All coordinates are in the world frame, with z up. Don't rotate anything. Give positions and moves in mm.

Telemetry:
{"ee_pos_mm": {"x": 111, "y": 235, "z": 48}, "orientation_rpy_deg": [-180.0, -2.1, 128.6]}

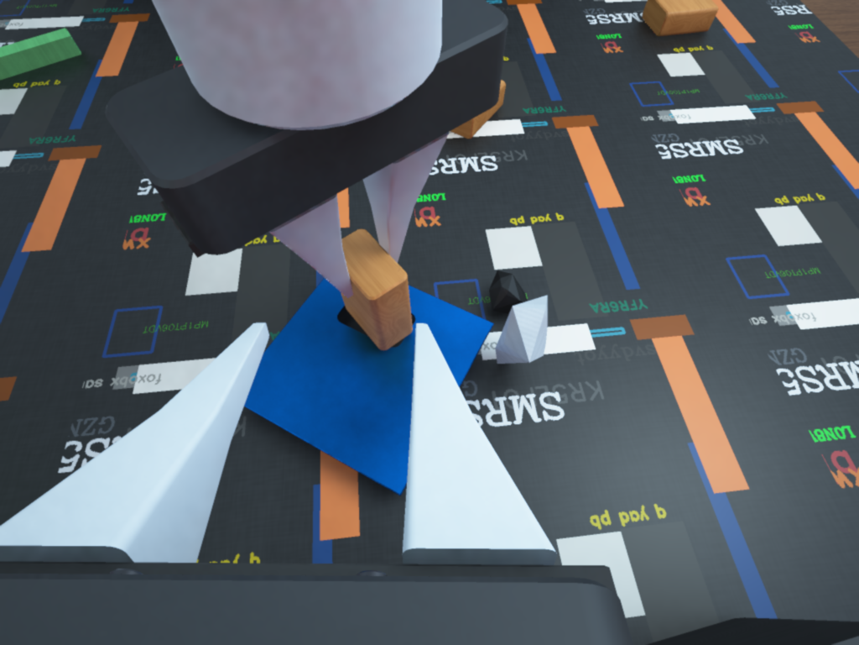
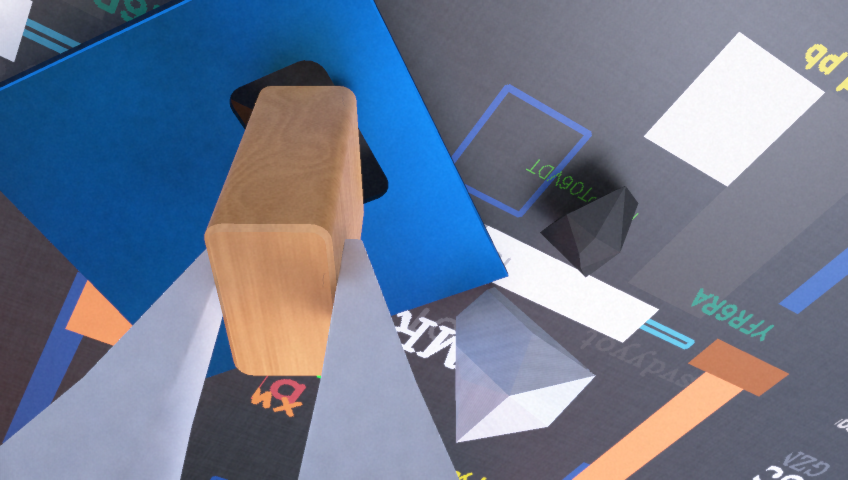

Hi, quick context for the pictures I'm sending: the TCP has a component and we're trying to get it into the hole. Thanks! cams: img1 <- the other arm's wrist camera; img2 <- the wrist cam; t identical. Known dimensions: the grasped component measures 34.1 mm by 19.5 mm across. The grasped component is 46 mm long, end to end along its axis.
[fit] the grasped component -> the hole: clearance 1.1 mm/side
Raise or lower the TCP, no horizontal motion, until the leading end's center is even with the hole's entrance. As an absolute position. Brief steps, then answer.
Now at {"x": 111, "y": 235, "z": 48}
Move by {"x": 0, "y": 0, "z": -1}
x: 111 + 0 = 111
y: 235 + 0 = 235
z: 48 - 1 = 47
Answer: {"x": 111, "y": 235, "z": 47}
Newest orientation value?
[-180.0, -2.1, 128.6]
